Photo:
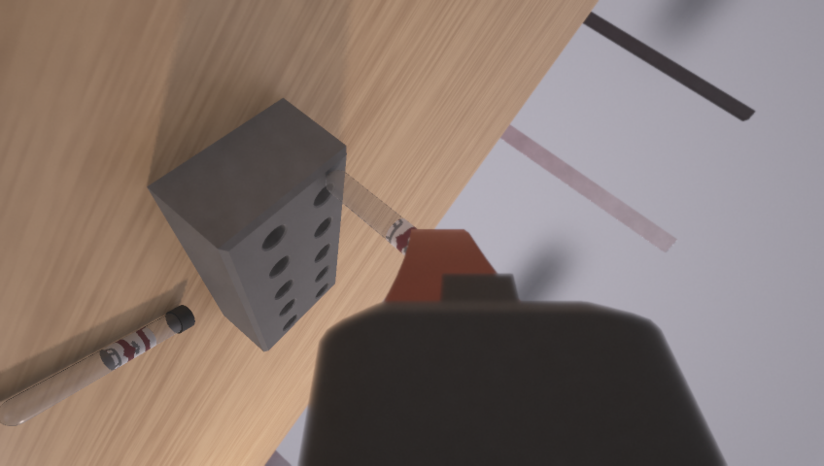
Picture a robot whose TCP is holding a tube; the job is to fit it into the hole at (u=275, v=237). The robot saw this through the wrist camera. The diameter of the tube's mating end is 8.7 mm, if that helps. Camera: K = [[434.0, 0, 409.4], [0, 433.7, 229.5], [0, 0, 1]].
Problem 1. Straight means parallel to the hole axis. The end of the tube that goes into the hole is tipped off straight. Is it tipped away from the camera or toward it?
away

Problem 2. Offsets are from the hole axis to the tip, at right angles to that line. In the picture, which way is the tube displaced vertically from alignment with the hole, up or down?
Up
